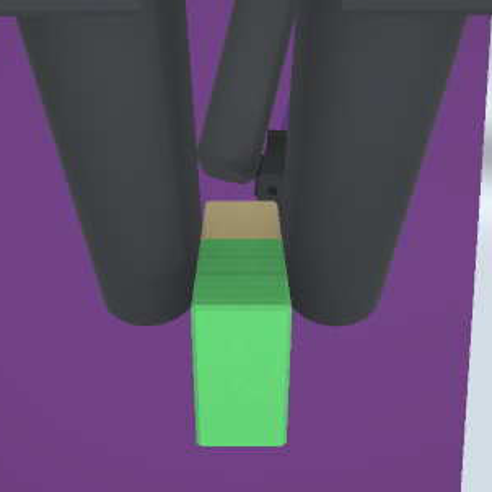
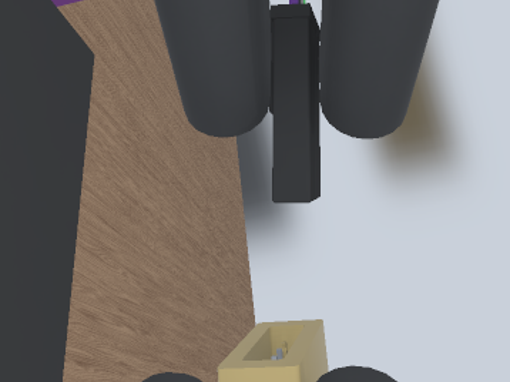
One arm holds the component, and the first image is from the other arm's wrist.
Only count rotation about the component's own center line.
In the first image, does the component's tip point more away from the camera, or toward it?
toward
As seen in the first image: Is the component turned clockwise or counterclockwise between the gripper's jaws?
counterclockwise
